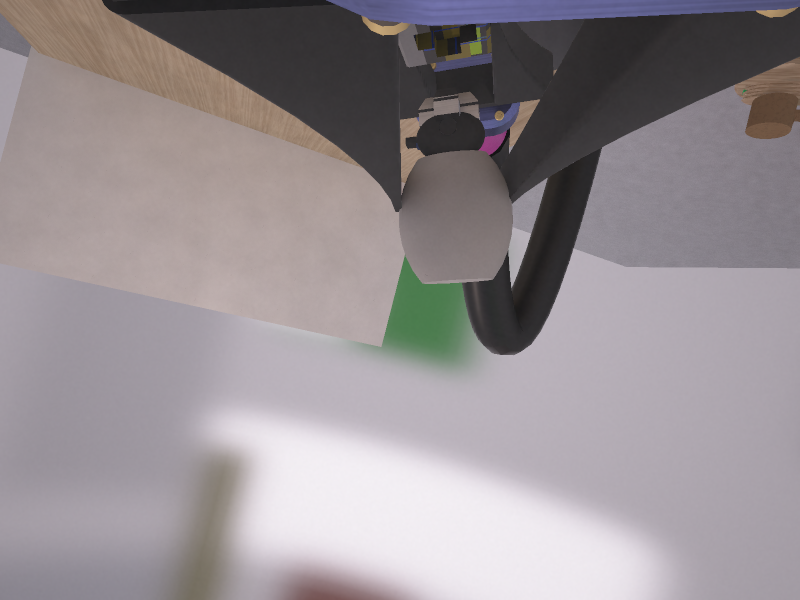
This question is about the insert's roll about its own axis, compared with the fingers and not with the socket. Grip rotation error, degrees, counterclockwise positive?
+12.5°
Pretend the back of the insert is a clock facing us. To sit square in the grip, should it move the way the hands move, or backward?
It should move the way the hands move, 12.5°.
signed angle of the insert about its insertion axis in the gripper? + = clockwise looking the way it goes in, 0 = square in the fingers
-12.5°
